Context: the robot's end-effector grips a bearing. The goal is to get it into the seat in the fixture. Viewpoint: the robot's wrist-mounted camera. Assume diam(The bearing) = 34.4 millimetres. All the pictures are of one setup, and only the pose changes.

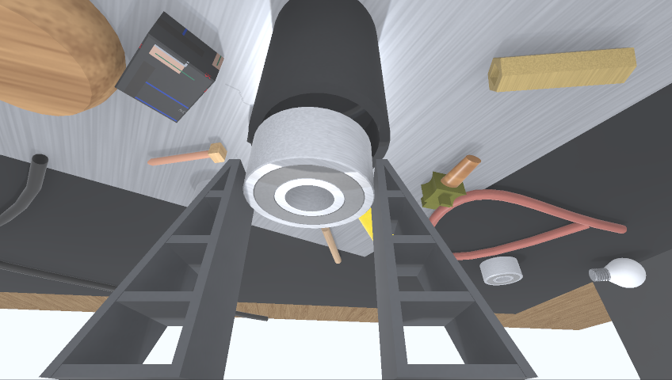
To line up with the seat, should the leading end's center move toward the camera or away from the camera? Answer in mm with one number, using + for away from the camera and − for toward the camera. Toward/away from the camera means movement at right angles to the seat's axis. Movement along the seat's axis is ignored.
-1

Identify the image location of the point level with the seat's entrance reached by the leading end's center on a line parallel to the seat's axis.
[313, 145]

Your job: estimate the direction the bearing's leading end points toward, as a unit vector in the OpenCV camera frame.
[0.00, -0.83, 0.56]

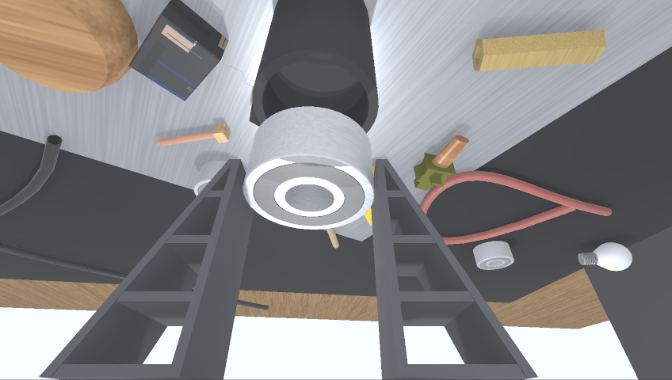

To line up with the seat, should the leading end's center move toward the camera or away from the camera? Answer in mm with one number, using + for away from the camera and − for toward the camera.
0

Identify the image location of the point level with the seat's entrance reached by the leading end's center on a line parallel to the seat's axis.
[316, 109]

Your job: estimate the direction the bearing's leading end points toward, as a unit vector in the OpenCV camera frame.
[0.00, -0.81, 0.59]

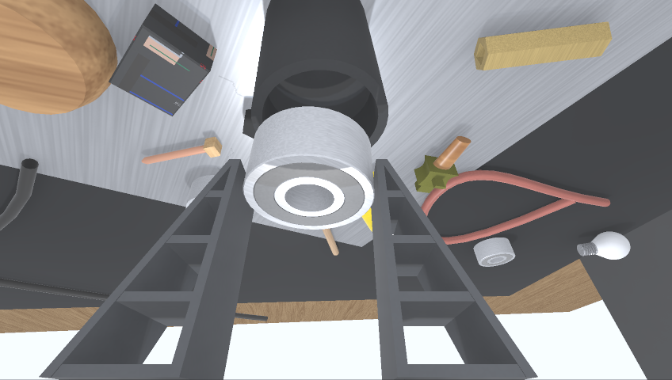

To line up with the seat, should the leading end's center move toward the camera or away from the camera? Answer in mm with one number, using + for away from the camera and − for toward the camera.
-3

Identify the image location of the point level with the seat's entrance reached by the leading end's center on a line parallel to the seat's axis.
[312, 129]

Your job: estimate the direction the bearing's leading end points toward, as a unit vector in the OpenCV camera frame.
[0.00, -0.81, 0.59]

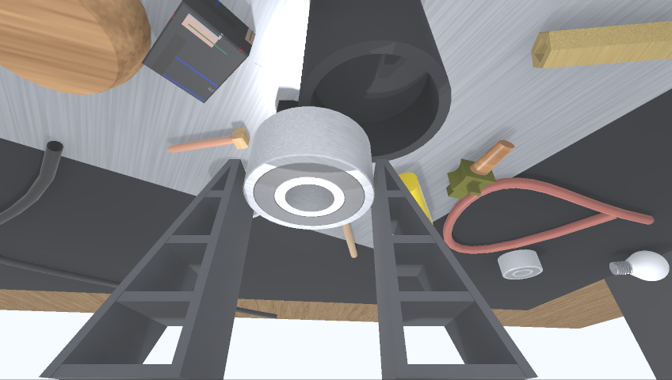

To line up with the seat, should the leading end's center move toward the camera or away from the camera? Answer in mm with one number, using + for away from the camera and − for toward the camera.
-11

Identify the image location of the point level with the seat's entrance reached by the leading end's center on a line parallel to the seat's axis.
[313, 141]

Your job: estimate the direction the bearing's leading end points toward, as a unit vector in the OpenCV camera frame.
[-0.01, -0.81, 0.59]
